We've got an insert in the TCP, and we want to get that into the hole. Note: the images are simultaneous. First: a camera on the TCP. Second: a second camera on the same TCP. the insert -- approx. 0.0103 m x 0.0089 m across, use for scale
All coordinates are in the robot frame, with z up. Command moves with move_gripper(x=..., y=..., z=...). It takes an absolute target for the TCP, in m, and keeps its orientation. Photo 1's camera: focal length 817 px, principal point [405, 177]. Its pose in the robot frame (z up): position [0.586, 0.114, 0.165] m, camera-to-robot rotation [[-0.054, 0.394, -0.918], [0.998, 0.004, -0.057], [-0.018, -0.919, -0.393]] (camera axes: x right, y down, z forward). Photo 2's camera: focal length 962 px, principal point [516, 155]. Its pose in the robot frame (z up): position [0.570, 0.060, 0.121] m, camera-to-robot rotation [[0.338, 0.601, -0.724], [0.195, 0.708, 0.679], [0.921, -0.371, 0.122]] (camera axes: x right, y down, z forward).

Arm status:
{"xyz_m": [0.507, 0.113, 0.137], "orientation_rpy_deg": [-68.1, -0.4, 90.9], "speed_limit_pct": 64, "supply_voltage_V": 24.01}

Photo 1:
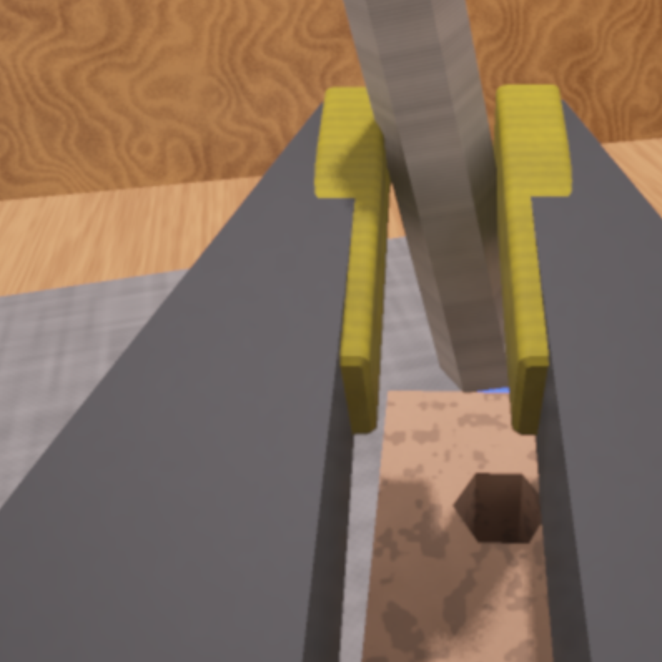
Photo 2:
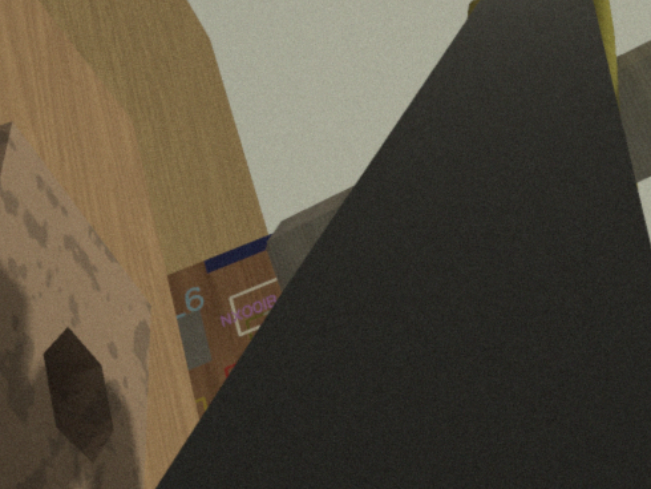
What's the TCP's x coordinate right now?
0.507
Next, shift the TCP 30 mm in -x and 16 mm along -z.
move_gripper(x=0.477, y=0.113, z=0.121)
